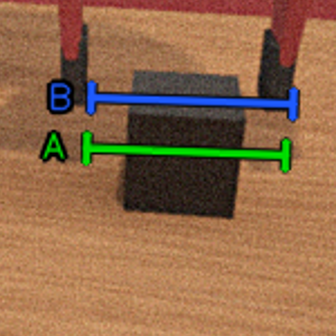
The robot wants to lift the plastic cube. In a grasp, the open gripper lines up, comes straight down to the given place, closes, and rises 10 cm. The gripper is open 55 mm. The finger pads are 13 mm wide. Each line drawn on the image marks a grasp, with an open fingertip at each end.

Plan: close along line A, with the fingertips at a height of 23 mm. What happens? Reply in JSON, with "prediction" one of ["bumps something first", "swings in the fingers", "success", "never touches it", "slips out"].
{"prediction": "success"}
